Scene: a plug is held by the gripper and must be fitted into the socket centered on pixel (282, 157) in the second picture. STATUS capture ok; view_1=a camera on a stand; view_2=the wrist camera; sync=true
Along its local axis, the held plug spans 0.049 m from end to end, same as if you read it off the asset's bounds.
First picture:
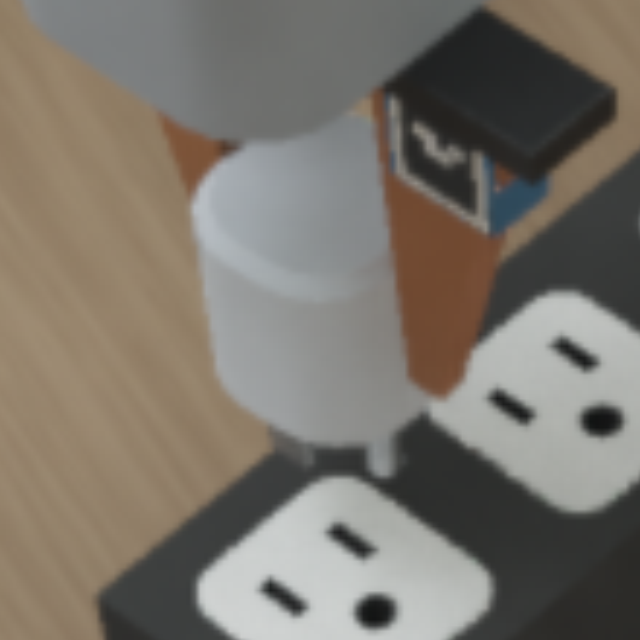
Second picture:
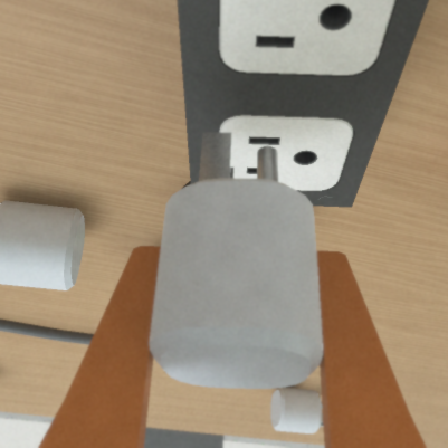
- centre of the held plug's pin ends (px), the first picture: [352, 444]
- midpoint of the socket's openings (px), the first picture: [344, 589]
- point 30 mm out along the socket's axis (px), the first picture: [326, 443]
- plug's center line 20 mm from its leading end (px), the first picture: [339, 345]
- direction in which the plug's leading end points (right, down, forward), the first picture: [0.03, 0.58, 0.81]
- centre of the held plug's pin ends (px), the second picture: [241, 151]
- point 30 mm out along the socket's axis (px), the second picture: [285, 261]
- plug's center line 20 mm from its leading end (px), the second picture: [239, 226]
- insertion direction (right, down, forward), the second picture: [0.04, -0.81, 0.58]
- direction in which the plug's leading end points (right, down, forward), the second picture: [0.04, -0.82, 0.58]
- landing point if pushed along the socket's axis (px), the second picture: [242, 120]
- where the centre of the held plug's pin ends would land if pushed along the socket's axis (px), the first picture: [357, 488]
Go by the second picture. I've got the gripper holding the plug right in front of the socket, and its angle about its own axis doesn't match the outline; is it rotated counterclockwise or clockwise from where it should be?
It's rotated 4° counterclockwise from where it should be.
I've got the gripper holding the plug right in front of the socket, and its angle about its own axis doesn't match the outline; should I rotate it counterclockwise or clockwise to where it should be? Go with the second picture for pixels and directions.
Rotate it 4° clockwise.
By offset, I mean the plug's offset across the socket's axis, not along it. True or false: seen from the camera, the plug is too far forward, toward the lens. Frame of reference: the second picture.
True
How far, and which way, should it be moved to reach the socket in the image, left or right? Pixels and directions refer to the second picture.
9.9 mm right
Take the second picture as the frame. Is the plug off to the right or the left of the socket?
It's off to the left.
